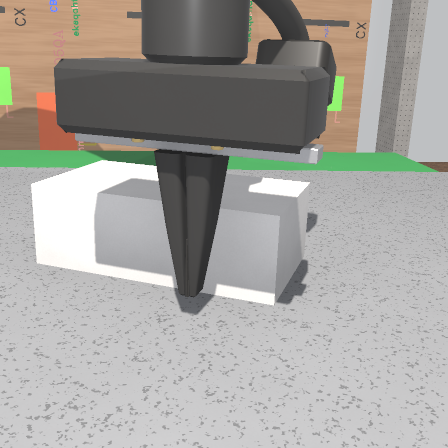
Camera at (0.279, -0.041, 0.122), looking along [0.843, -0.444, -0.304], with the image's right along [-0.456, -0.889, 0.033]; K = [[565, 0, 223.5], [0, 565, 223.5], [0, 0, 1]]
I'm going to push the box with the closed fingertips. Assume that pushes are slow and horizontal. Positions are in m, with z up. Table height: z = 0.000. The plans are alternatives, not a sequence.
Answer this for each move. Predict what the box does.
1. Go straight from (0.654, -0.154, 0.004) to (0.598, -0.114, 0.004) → It slides, and turns counterclockwise by about 35° (seen from above).
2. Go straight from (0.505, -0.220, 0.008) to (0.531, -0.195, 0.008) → It slides along with almost no turn.
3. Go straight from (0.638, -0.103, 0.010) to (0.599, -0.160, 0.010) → It slides, and turns clockwise by about 10° (seen from above).
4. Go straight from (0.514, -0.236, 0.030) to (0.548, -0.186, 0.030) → It slides along with almost no turn.
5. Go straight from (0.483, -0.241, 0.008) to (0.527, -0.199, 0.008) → It slides along with almost no turn.
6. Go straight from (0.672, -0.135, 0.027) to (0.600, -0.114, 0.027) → It slides, and turns counterclockwise by about 15° (seen from above).
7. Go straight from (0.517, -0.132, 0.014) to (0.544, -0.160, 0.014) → It slides, and turns counterclockwise by about 10° (seen from above).
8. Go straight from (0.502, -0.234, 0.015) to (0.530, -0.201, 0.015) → It slides along with almost no turn.
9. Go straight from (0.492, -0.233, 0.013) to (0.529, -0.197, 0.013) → It slides along with almost no turn.
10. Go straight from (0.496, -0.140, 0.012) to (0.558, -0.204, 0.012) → It slides, and turns counterclockwise by about 45° (seen from above).
